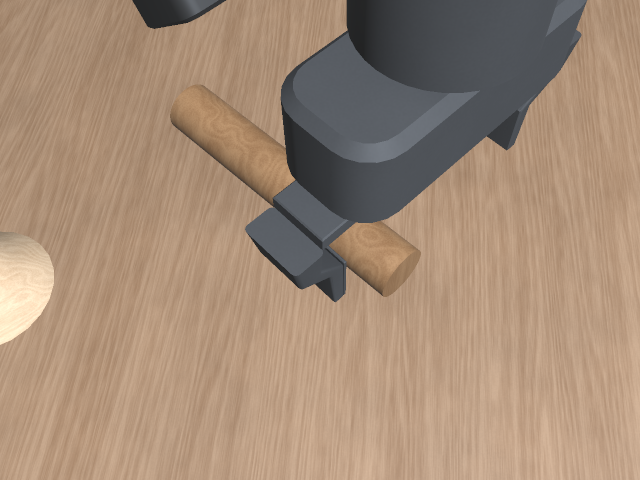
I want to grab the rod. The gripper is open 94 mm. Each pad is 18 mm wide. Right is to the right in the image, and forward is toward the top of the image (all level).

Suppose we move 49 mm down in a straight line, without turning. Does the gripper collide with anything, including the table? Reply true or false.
false
